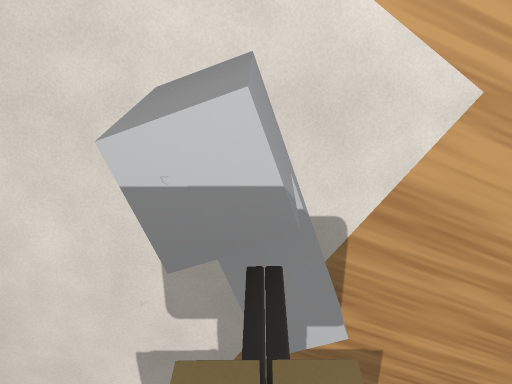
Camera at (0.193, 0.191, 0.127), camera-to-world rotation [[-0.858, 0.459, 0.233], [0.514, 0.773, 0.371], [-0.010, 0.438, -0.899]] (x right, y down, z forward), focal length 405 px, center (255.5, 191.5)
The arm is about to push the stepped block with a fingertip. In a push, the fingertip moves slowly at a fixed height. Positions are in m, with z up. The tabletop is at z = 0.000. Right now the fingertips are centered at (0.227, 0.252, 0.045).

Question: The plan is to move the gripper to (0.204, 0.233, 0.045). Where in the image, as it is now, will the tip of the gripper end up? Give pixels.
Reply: (311, 203)

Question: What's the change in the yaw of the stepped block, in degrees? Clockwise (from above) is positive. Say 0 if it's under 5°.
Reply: -9

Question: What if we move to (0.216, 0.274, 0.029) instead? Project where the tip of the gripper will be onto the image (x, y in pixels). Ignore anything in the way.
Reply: (333, 297)

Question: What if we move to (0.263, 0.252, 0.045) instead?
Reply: (156, 347)

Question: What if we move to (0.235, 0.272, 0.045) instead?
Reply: (279, 357)
